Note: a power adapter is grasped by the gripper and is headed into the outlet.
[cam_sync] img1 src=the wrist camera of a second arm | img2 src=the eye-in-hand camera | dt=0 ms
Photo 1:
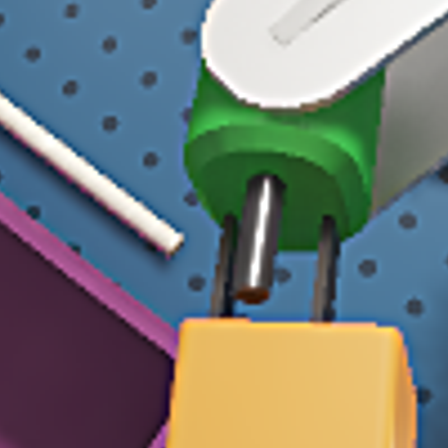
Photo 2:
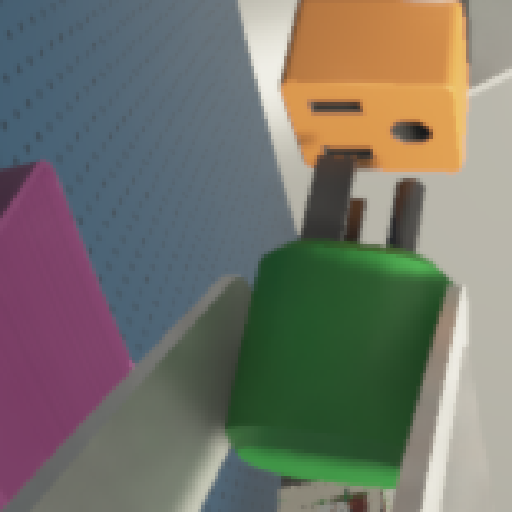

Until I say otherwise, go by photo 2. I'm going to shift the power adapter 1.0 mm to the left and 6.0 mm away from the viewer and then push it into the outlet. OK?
No. That move goes the wrong way. Tilt the power adapter's rear end 3° to the right, pivoting on its tip. Shift the power adapter 1.0 mm to the left and 6.0 mm toward the viewer. Then guide it straight in.
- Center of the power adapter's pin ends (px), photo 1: [260, 319]
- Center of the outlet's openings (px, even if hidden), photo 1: [306, 363]
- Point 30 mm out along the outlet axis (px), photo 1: [330, 137]
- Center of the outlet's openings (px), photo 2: [374, 131]
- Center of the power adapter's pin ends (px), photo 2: [374, 180]
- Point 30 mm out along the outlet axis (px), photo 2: [353, 309]
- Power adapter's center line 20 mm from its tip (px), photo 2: [354, 296]
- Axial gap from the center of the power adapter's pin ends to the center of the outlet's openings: 5.3 mm
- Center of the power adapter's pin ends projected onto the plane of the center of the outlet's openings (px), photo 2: [378, 152]
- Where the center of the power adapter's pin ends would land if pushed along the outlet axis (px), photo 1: [255, 362]
